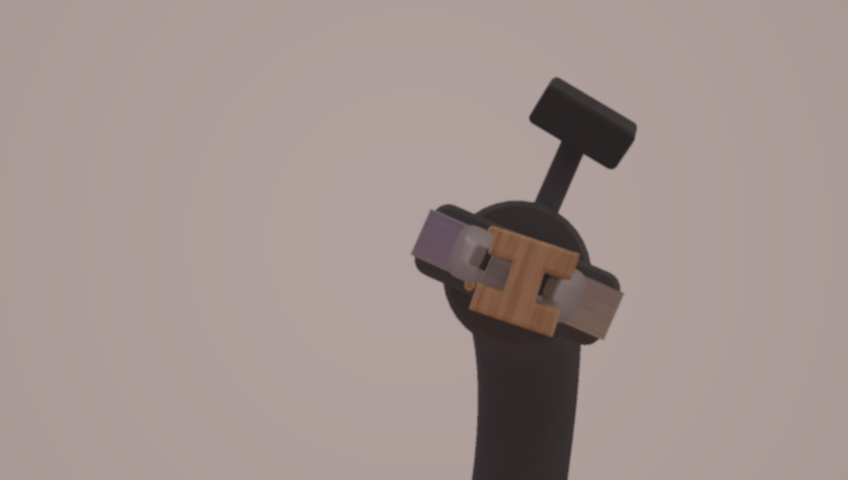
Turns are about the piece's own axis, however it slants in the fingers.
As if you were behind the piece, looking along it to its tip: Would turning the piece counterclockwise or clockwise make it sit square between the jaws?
counterclockwise
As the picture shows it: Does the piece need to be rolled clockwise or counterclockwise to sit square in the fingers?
clockwise
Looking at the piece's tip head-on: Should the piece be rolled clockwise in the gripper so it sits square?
yes
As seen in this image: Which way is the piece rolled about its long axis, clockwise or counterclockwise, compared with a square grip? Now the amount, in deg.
counterclockwise, 5 deg
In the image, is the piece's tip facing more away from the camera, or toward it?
toward
